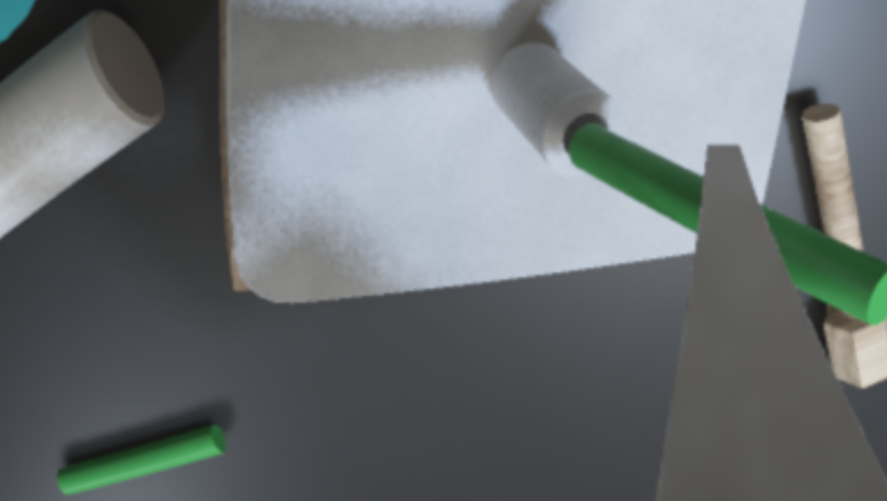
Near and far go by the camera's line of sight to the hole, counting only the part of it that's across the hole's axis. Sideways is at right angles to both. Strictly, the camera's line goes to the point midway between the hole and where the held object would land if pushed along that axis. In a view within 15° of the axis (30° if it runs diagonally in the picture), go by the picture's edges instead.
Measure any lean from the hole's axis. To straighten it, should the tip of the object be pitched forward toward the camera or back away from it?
The tip should be pitched back away from the camera.
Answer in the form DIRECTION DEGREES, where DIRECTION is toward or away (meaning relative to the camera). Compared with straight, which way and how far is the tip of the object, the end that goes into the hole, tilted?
toward 7
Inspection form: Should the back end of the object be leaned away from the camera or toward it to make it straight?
The back end should be leaned 7° toward the camera.
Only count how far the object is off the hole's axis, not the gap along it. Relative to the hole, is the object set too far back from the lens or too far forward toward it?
Too far forward toward the lens, 3.9 mm.
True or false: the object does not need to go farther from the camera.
False
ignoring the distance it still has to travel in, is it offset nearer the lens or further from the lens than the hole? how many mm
nearer the lens, 3.9 mm
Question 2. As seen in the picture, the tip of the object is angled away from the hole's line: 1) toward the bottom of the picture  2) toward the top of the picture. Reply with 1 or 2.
1
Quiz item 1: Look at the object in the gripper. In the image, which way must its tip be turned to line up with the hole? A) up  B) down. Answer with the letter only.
A
